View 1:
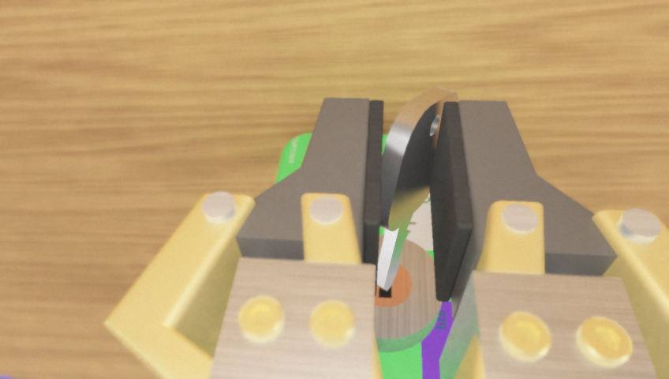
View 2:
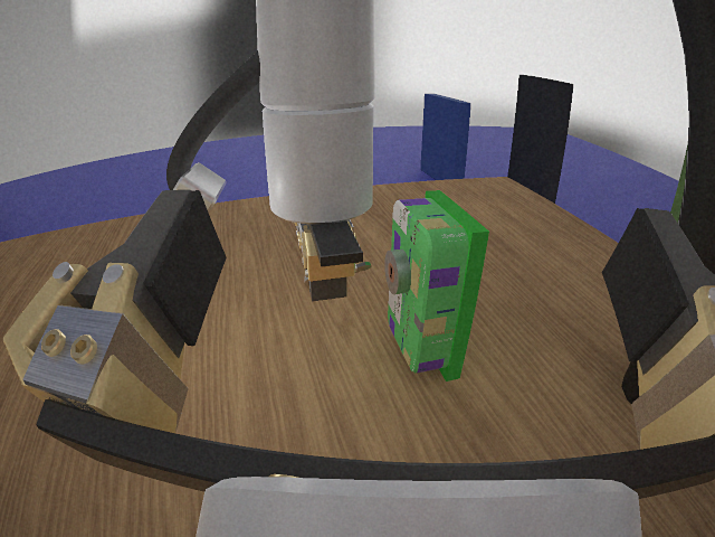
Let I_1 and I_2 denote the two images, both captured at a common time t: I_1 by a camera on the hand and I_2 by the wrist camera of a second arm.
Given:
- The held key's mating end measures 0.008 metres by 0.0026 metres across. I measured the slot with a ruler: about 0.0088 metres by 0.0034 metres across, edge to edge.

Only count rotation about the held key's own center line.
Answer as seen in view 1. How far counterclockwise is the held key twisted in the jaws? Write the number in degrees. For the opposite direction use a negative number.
-27
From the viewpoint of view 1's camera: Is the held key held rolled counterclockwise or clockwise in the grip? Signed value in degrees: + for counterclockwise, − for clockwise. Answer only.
-27
